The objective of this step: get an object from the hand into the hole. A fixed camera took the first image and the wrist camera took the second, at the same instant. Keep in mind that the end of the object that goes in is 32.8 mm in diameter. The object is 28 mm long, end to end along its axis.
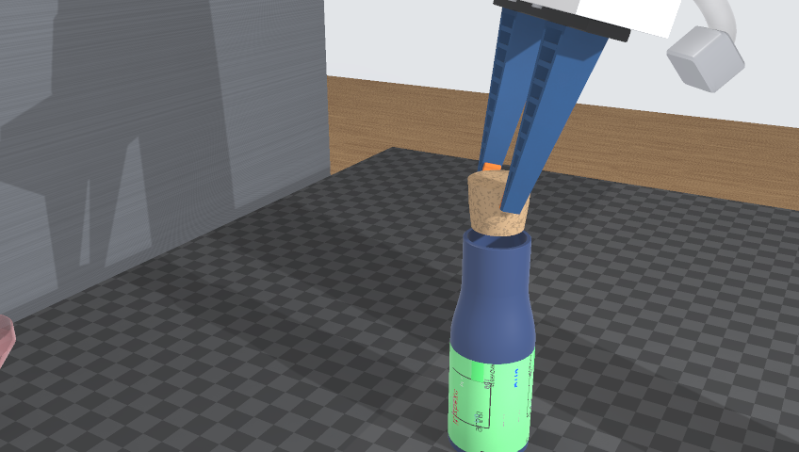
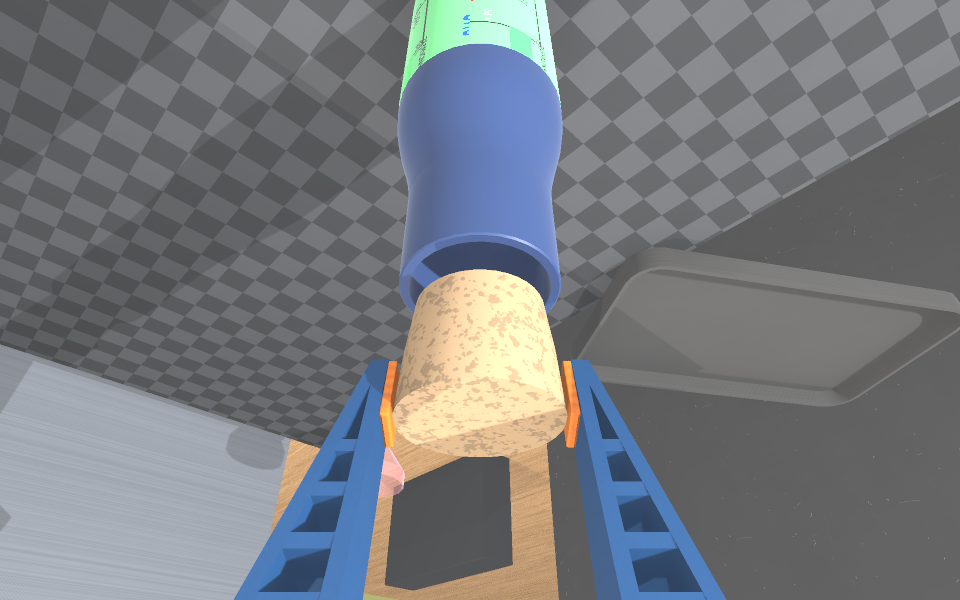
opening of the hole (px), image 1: (497, 236)
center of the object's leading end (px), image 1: (497, 226)
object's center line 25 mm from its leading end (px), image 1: (499, 183)
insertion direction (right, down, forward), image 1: [0.01, 0.93, 0.37]
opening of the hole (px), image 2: (479, 291)
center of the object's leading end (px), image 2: (479, 311)
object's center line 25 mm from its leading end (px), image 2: (479, 410)
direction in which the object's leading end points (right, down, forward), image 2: [0.00, -0.78, 0.62]
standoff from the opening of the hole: 0.6 cm
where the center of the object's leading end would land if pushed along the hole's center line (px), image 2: (479, 291)
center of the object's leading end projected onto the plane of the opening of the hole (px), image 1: (497, 236)
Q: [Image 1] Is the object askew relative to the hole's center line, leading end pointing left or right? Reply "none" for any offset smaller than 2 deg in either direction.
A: none
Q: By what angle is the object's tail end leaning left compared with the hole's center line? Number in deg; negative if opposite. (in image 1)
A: 0.0
